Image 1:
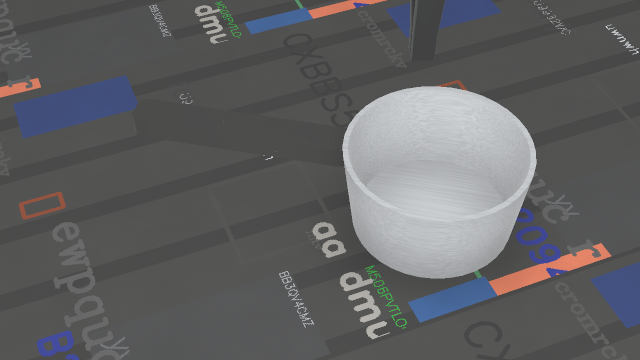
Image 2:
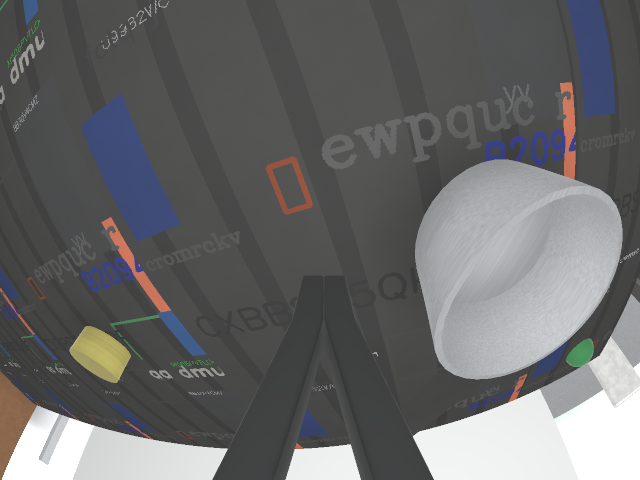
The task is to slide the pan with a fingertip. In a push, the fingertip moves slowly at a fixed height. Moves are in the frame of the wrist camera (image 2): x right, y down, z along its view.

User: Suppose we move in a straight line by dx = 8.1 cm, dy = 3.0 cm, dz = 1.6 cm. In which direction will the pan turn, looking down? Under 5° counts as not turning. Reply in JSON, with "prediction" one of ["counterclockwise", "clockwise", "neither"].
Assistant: {"prediction": "counterclockwise"}

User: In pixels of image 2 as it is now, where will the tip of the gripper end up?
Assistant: (476, 335)

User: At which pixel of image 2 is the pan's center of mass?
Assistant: (500, 276)

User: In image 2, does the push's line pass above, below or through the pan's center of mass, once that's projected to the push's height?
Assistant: Below it
